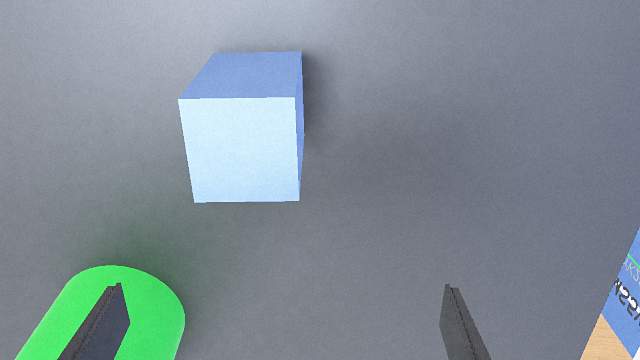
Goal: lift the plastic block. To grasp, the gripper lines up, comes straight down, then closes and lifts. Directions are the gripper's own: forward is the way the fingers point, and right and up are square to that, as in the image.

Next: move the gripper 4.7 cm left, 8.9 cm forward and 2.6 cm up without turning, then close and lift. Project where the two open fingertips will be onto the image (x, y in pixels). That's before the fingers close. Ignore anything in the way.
(74, 102) and (287, 103)

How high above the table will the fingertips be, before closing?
2.3 cm

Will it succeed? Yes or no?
No
